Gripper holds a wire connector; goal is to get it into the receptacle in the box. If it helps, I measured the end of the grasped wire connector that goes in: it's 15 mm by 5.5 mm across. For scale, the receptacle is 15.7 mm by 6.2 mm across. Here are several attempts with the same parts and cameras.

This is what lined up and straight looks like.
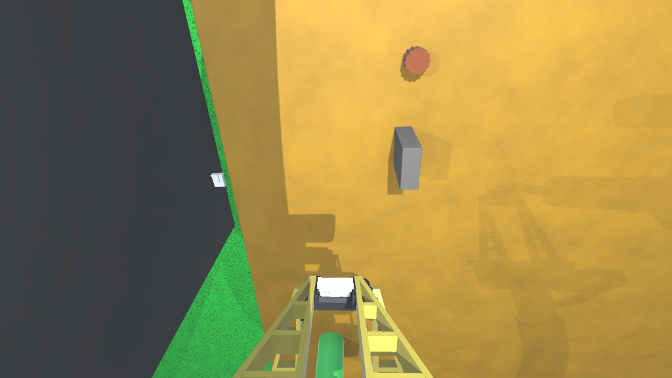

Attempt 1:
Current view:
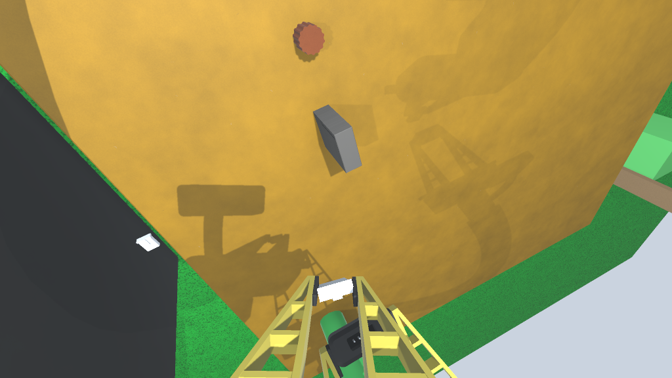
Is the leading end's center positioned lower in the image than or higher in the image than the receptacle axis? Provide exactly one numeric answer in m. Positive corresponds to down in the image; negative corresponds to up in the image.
-0.024
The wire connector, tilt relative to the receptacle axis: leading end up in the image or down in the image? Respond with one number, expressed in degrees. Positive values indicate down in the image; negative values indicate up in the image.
-8
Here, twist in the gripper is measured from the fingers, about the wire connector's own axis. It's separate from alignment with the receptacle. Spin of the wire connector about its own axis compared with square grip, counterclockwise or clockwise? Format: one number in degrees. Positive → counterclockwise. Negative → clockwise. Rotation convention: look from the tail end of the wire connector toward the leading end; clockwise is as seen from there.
+16
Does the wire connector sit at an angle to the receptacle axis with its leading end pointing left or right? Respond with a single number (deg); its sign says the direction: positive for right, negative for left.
-3
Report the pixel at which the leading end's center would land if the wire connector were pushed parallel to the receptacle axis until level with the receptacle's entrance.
(332, 286)

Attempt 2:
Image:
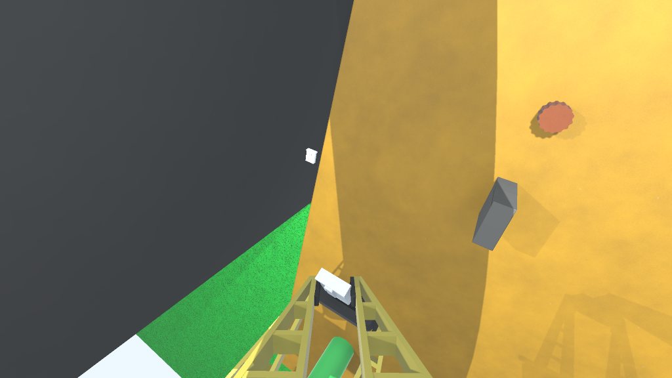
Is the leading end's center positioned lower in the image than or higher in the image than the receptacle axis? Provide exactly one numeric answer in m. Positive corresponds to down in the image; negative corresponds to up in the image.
-0.002
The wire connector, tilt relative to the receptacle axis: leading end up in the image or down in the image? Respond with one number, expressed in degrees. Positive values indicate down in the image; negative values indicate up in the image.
+4
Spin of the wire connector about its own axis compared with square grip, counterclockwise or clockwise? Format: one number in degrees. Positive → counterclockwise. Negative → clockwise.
-32
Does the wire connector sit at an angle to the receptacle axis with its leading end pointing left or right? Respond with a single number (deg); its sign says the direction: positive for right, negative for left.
+7
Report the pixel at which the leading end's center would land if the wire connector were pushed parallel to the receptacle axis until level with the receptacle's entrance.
(339, 294)

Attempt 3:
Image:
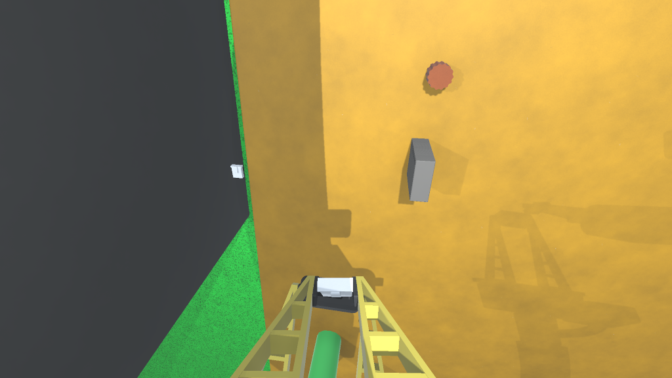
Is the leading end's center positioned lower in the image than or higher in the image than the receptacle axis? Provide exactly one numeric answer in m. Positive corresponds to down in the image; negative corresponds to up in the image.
+0.001
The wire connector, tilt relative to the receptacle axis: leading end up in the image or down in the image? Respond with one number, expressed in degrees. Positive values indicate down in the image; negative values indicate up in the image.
-1
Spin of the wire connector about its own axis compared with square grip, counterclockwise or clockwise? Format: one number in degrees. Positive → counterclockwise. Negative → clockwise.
0
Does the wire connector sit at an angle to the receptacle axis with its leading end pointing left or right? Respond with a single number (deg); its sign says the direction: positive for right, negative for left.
+4
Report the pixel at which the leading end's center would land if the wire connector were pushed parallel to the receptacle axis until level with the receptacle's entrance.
(337, 294)

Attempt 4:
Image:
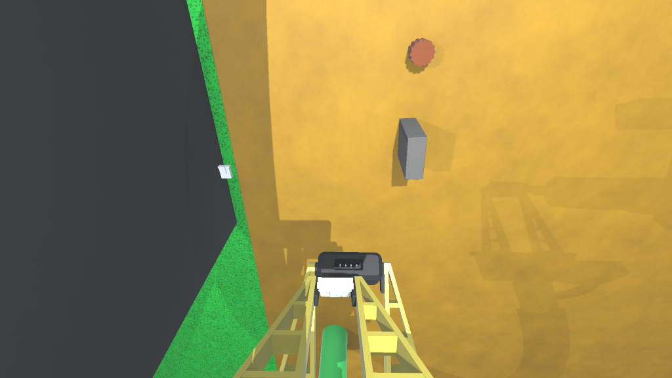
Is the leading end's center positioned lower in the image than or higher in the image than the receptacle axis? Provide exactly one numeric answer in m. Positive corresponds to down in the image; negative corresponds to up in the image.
+0.014
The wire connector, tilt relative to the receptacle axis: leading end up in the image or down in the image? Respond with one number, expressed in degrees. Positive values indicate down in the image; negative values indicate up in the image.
0
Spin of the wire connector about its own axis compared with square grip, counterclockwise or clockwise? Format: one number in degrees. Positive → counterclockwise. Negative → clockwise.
0
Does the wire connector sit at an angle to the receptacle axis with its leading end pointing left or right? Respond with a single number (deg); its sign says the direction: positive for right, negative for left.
0
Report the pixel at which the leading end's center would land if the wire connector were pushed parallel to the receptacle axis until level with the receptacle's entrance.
(335, 291)

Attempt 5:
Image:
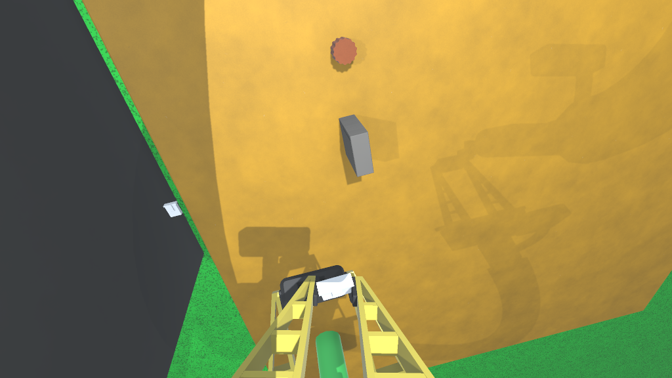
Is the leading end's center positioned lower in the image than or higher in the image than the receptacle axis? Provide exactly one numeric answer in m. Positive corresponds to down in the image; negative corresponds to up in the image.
+0.004
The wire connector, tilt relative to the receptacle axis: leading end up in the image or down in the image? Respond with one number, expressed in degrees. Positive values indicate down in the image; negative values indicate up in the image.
+1
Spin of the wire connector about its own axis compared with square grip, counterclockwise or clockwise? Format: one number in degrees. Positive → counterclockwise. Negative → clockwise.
+16
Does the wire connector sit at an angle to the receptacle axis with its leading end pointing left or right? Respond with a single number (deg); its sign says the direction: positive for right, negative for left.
+2
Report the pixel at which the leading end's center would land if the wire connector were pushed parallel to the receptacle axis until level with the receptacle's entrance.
(336, 291)

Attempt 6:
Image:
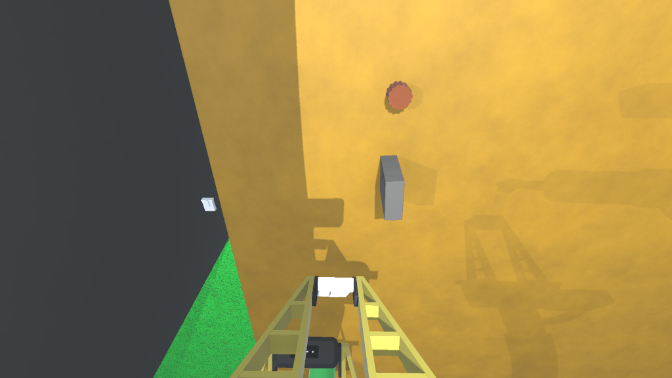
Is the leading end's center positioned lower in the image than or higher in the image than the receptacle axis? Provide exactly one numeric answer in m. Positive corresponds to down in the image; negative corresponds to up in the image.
-0.028
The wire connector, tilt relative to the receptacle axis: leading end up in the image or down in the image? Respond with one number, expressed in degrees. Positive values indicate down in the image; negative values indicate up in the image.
0
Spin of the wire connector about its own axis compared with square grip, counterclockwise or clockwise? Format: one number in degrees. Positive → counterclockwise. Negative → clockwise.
0
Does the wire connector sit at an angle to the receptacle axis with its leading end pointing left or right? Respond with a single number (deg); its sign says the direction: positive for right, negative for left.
-6
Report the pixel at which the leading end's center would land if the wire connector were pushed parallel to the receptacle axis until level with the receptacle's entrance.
(332, 297)
